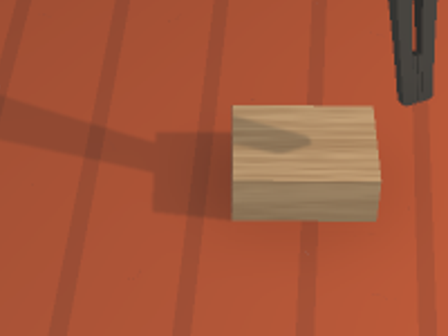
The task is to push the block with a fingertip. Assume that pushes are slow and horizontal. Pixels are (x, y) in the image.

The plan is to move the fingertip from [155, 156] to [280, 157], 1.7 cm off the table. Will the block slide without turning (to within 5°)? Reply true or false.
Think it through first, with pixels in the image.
In the image, it goes mostly right.
The center of mass is at [303, 162]. Projected to the push's height, it's at [304, 156].
The push's line passes through the center of mass.
Pushing right, through the center of mass, slides it with almost no turn.
Answer: true
